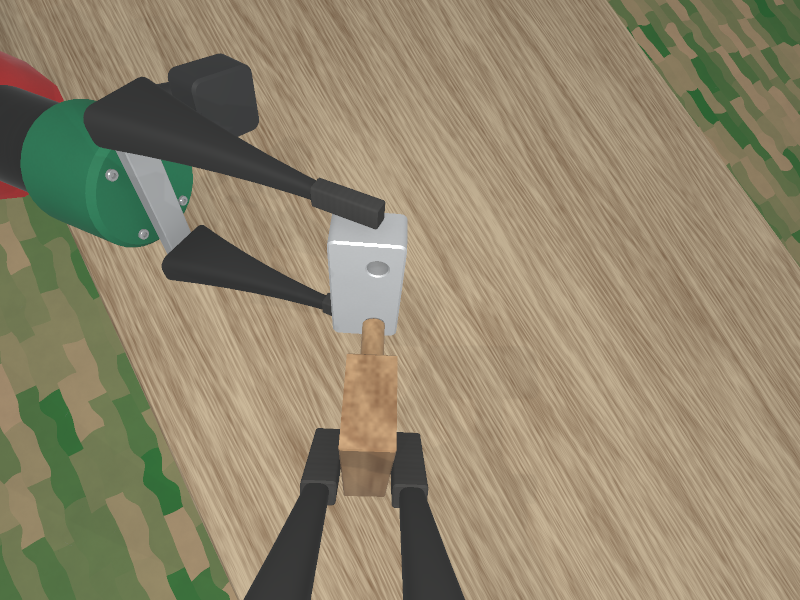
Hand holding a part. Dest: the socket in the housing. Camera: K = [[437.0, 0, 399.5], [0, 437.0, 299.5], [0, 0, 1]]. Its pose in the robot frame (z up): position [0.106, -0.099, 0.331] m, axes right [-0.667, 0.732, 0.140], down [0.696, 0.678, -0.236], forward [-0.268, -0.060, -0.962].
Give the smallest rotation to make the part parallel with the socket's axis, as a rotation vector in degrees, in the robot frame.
[1, -1, -1]
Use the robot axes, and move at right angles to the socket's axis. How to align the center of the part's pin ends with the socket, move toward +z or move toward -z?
-z
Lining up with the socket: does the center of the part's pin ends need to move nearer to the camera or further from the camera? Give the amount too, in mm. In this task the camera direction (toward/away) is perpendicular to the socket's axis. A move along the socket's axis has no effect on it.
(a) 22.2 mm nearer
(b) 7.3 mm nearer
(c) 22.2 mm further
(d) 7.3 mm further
d
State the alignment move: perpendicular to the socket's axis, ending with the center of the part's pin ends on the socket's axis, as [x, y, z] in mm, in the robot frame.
[1.9, 2.2, -6.7]
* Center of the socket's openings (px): (375,298)
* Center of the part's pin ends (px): (372,350)
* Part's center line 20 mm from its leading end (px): (369,404)
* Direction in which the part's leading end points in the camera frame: [0.01, -0.82, 0.58]
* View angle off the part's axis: 61°
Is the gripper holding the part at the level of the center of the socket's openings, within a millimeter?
No
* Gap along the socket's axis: 28.4 mm
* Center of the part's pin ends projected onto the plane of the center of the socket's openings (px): (376,287)
